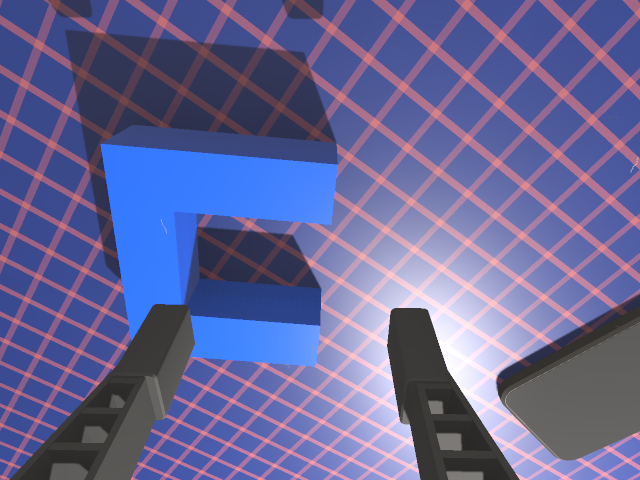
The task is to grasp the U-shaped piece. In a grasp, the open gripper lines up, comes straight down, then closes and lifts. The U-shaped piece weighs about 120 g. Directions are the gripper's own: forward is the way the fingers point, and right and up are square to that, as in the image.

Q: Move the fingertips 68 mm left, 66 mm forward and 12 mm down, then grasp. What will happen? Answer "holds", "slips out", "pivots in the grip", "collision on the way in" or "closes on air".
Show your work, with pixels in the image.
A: Open fingertips: (84, 248) and (212, 250)
Their height above the table: 4 mm
Way in: clear.
The fingers overlap it by 23 mm from their tips.
Width at the pads: 23 mm
Once gripped, the pads press on it head-on.
Weight: about 120 g
Center of mass: (214, 251), 23 mm horizontally from the middle of where it's gripped
The pads can hold that.
Answer: holds
